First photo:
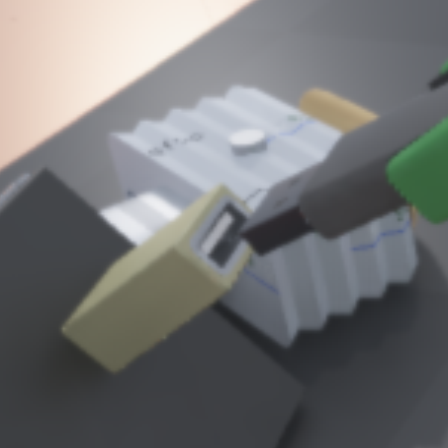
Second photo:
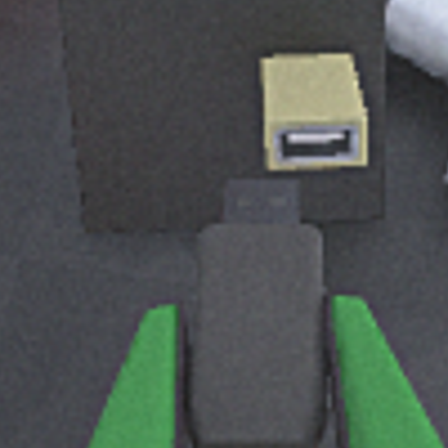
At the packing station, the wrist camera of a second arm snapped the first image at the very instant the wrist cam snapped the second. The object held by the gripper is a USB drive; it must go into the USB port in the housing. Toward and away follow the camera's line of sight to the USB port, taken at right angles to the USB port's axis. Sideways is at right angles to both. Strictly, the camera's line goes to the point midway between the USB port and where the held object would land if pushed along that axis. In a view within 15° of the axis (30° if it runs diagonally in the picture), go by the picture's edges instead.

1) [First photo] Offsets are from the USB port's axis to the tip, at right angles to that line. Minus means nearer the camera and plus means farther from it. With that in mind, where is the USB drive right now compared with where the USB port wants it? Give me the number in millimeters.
-10 mm
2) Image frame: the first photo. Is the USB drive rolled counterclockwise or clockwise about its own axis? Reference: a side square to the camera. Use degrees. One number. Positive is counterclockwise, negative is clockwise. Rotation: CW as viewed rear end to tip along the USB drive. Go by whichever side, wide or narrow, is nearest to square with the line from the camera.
19
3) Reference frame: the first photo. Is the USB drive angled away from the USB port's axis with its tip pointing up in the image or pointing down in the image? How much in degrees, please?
up, 9°
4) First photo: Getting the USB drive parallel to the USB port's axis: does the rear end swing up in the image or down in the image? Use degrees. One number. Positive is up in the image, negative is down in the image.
9
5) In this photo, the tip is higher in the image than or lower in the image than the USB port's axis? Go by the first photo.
lower
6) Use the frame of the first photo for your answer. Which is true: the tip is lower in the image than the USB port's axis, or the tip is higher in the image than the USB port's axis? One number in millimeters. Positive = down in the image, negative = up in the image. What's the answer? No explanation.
2
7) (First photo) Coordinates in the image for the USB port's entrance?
(225, 234)
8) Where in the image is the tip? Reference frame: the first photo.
(265, 220)
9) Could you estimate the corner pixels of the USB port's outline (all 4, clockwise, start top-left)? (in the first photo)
(228, 200), (253, 223), (222, 269), (195, 246)
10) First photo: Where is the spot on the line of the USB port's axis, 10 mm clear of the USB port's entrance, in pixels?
(271, 199)
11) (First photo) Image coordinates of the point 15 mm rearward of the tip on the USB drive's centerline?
(351, 179)
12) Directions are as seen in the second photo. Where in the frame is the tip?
(262, 189)
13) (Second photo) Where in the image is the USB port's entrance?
(316, 144)
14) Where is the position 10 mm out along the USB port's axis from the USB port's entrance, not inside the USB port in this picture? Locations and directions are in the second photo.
(321, 174)
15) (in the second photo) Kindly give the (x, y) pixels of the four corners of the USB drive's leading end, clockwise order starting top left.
(224, 179), (298, 178), (299, 199), (225, 200)
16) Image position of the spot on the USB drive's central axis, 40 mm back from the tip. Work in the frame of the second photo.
(256, 386)
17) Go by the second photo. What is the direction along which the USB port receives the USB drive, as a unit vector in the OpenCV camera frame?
[-0.03, -0.39, 0.92]
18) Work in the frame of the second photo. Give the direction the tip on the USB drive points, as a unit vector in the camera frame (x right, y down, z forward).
[0.02, -0.52, 0.85]
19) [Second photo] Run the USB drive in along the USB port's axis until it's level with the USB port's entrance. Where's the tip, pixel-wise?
(259, 145)
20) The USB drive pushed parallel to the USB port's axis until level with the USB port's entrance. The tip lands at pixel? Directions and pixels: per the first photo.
(196, 272)
